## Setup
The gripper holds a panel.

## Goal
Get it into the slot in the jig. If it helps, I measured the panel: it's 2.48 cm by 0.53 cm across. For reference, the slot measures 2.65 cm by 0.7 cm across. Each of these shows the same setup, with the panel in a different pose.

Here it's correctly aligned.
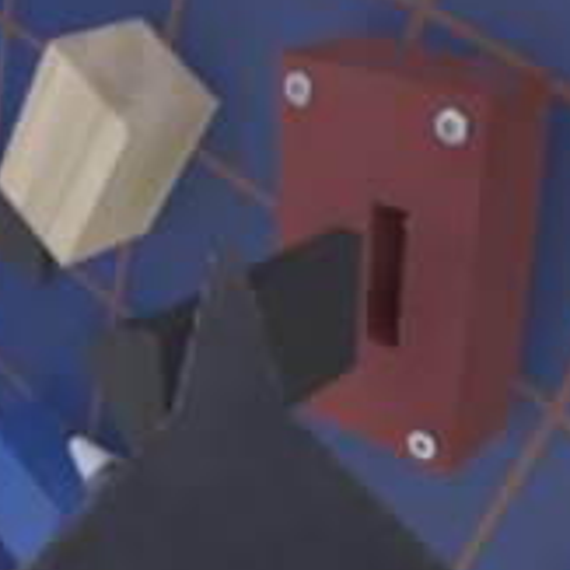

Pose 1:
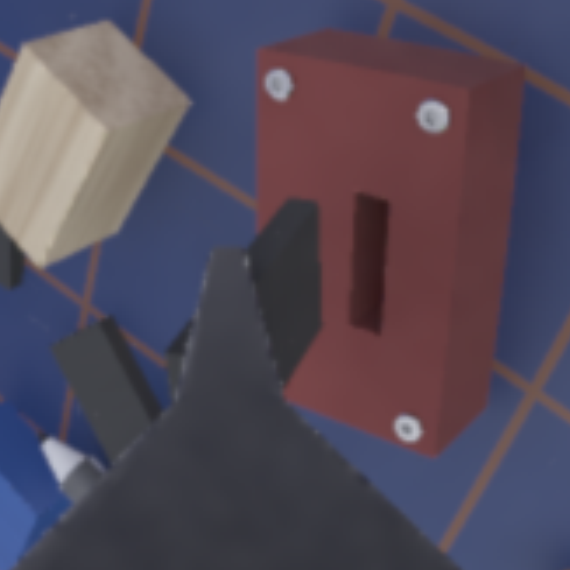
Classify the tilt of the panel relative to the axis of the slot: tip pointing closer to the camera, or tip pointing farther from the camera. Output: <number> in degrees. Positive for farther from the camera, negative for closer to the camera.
6
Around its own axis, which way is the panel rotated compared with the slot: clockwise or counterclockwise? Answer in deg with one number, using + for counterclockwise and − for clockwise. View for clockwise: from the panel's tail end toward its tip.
0

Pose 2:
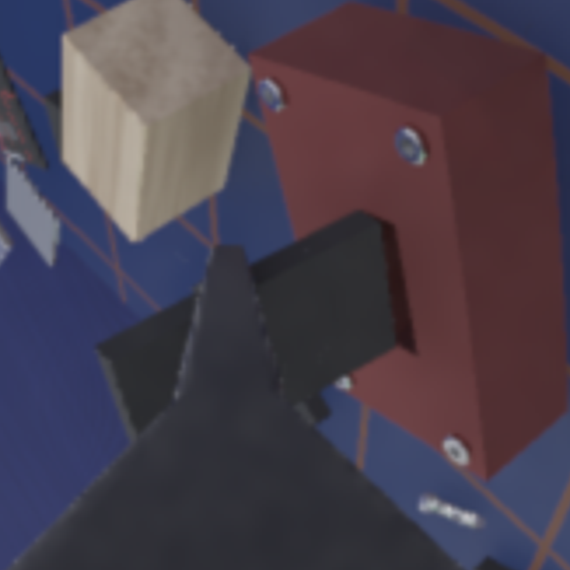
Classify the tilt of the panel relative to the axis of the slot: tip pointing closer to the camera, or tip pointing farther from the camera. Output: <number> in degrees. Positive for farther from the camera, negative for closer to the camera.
-4
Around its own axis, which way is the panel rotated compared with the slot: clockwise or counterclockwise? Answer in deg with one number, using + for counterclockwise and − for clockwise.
-2

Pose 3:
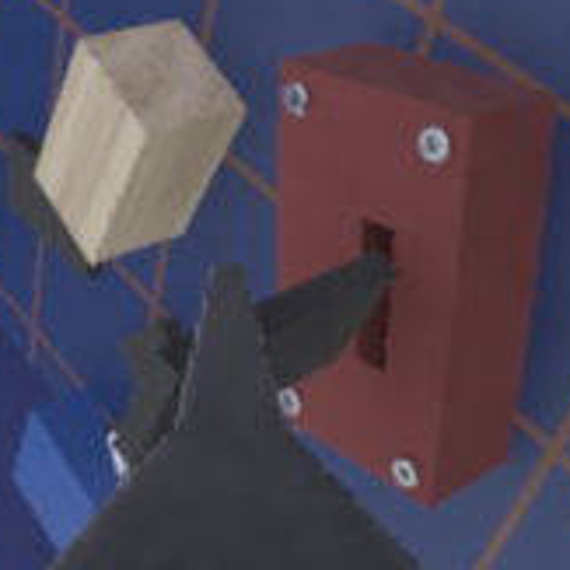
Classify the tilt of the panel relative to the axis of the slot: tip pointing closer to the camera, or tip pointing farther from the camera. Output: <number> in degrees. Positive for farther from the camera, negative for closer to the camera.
3
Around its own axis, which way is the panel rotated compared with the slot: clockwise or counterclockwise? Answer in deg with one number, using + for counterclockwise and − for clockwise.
-30

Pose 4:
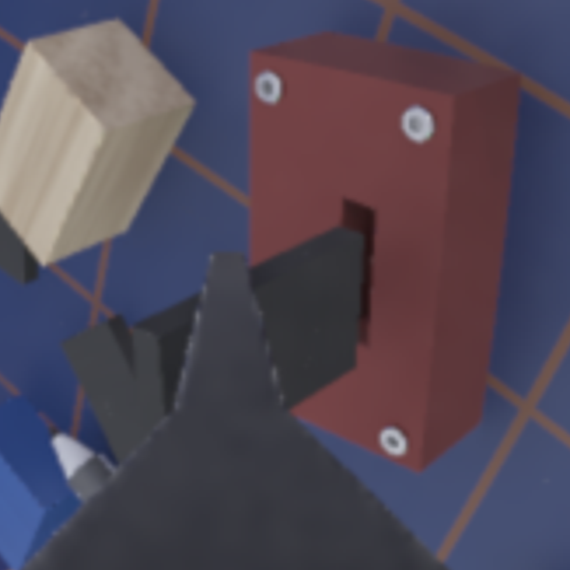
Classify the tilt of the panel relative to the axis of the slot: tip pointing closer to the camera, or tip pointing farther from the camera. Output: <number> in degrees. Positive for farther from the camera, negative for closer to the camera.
0
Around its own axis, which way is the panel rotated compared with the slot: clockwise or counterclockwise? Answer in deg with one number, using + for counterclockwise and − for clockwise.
0
